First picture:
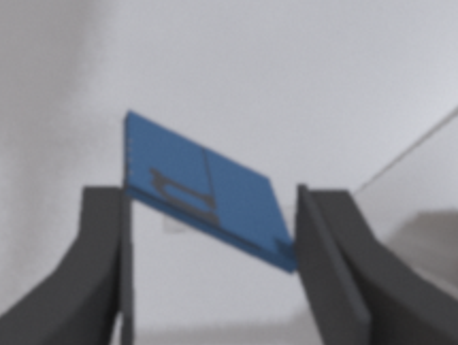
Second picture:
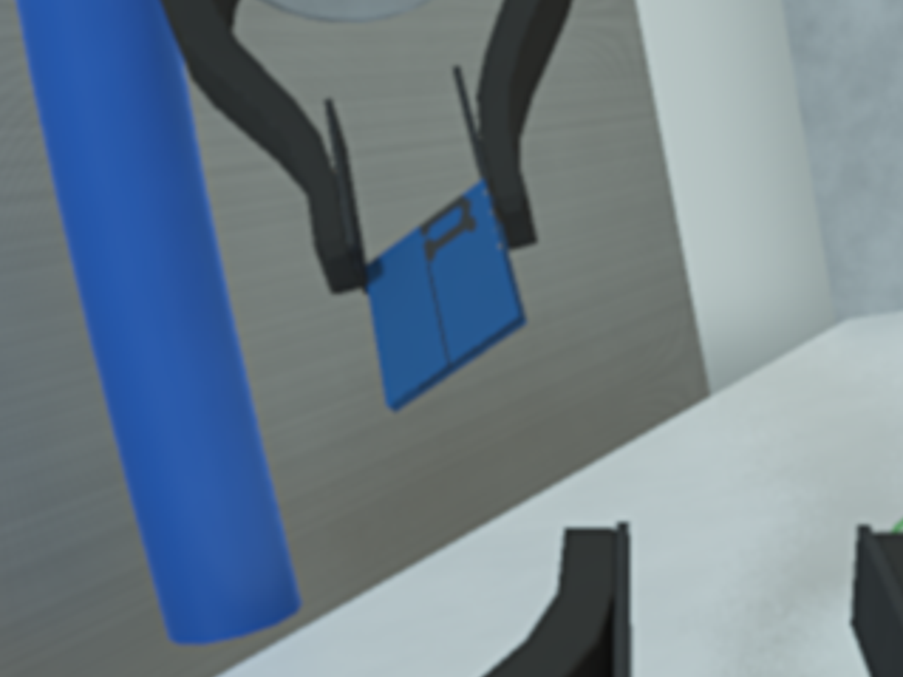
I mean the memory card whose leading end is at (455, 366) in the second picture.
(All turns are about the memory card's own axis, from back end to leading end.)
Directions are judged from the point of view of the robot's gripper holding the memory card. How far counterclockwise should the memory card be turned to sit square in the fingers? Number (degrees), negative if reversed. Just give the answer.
26
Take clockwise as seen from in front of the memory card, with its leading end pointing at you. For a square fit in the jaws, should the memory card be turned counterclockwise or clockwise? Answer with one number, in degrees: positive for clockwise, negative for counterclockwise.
26
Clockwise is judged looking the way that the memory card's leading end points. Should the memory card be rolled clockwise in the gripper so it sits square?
no
